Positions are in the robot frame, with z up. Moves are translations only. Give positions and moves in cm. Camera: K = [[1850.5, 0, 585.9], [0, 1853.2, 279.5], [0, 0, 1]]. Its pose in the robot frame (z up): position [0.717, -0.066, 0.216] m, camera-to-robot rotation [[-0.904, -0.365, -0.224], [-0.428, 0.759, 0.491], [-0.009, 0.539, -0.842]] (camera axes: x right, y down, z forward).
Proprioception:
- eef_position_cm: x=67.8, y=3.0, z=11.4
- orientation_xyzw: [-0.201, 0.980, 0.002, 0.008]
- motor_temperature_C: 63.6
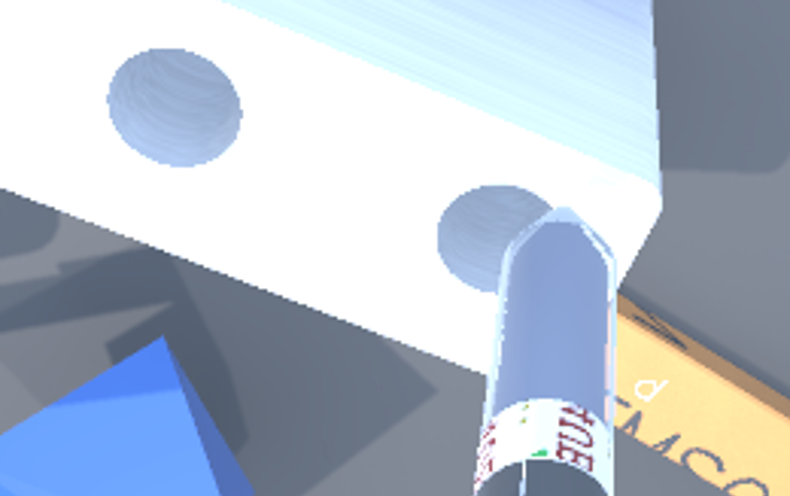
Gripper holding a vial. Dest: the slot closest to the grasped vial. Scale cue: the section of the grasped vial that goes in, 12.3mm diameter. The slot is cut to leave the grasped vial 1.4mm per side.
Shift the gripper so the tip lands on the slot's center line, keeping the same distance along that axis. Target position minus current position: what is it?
x=0.4, y=1.0, z=0.0
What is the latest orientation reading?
[-0.201, 0.980, 0.002, 0.008]
